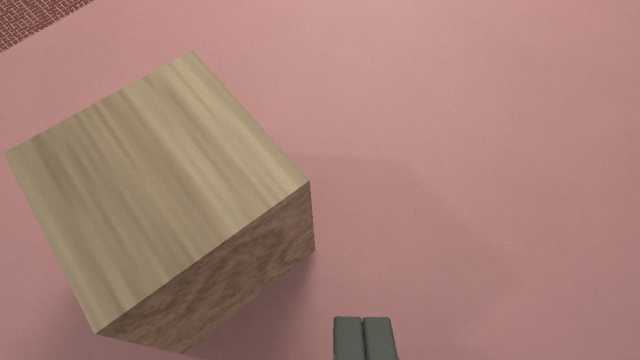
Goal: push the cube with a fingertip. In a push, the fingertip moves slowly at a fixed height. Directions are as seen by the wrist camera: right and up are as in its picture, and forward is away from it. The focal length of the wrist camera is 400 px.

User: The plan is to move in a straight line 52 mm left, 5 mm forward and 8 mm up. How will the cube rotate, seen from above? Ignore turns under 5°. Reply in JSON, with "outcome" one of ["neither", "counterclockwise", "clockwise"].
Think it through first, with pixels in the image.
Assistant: The push goes from (361, 326) to (192, 293).
In the image, it goes mostly left.
The center of mass is at (187, 210). Projected to the push's height, it's at (192, 216).
The push's line passes below the center of mass.
Pushing left, below the center of mass, turns it clockwise.
Answer: {"outcome": "clockwise"}
